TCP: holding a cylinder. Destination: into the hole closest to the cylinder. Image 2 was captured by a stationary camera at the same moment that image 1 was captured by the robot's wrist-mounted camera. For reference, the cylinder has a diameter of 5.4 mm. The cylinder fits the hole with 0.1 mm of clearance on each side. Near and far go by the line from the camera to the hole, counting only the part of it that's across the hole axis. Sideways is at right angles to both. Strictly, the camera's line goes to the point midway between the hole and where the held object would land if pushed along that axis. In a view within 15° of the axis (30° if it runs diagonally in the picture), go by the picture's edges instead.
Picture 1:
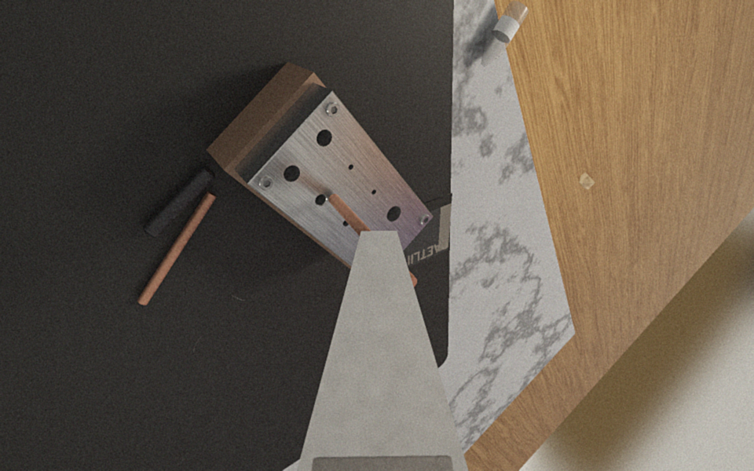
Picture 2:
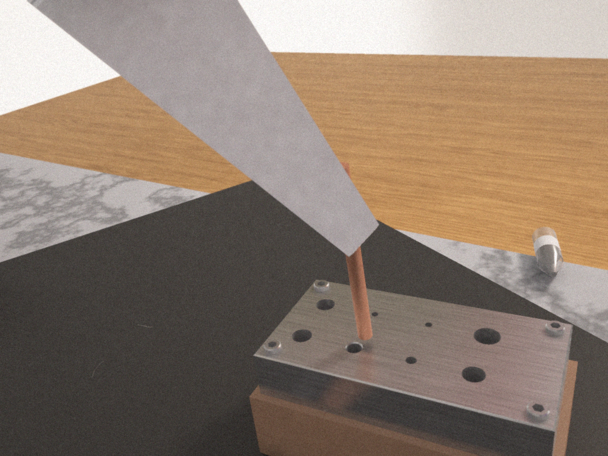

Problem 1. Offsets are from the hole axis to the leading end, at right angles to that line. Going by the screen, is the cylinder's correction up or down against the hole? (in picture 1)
The correction is down on the screen.
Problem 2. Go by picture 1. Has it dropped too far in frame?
No
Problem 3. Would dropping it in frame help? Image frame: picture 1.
Yes
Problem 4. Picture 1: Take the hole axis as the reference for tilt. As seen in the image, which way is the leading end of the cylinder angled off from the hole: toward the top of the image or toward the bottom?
top
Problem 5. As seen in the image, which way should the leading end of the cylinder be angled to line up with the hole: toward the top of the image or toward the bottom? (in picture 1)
bottom
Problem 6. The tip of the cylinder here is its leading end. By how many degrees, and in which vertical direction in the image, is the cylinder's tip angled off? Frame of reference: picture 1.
5° up
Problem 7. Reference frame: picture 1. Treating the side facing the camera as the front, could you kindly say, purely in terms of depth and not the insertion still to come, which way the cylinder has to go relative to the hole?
Toward the front
